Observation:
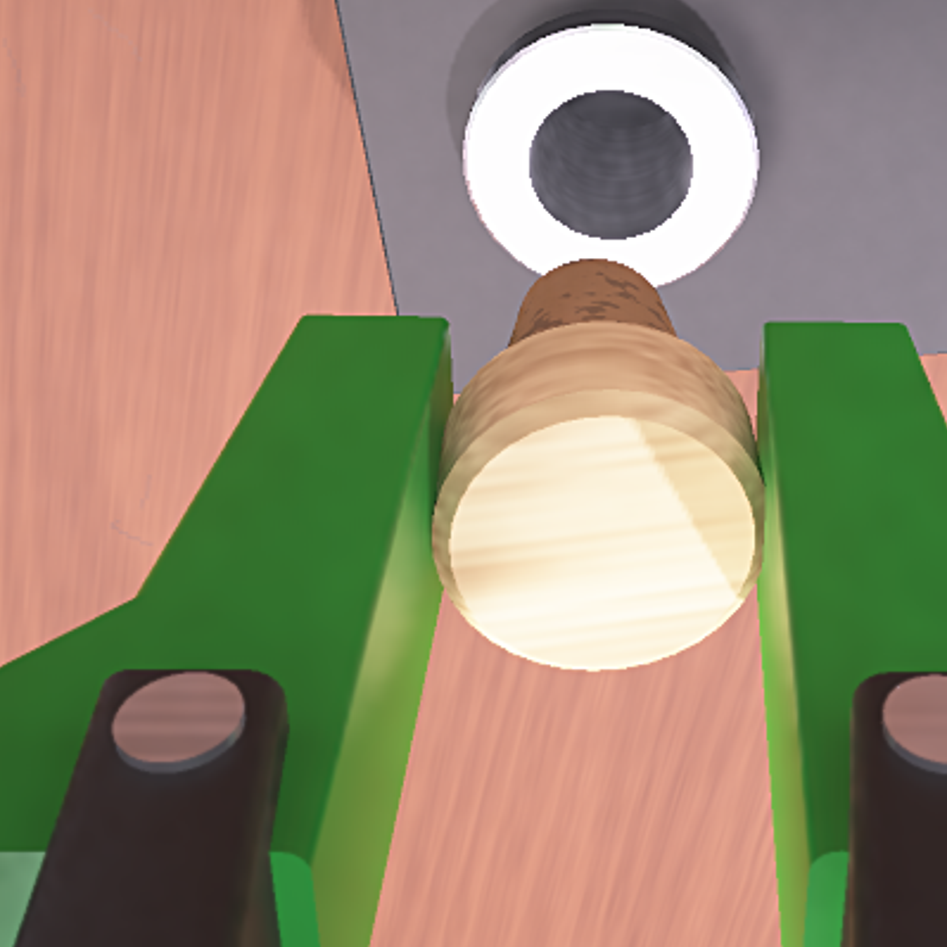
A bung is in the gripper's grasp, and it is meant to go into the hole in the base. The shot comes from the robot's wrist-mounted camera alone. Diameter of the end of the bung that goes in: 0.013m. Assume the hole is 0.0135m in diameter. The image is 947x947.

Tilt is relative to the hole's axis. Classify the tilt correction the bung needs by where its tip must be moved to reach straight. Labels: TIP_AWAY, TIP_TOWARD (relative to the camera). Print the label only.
TIP_TOWARD
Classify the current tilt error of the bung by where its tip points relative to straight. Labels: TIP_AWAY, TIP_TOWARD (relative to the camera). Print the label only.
TIP_AWAY
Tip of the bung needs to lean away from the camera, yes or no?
No
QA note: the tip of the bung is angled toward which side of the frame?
Left
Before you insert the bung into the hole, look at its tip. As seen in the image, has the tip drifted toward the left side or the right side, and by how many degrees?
The left side, 4 degrees
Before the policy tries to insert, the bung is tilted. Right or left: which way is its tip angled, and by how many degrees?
Left, 4 degrees
